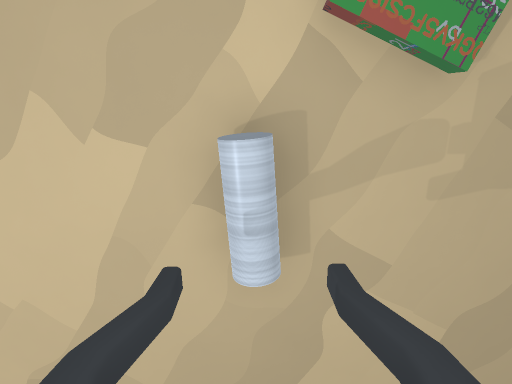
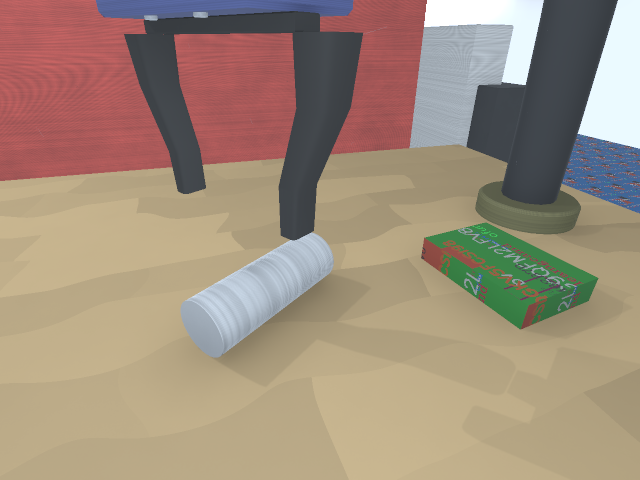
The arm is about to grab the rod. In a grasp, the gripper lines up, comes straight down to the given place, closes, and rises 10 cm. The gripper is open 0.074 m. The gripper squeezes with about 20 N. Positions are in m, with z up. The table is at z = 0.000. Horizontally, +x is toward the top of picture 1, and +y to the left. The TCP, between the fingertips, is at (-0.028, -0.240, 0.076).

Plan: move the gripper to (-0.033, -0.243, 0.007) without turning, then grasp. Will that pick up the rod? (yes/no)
yes

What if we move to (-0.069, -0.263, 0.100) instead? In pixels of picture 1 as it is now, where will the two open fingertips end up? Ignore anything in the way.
(225, 383) and (381, 379)

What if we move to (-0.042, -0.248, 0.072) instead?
(200, 298) and (338, 295)

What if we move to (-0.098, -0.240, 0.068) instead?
(192, 374) and (316, 372)

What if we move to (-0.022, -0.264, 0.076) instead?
(228, 268) and (374, 265)
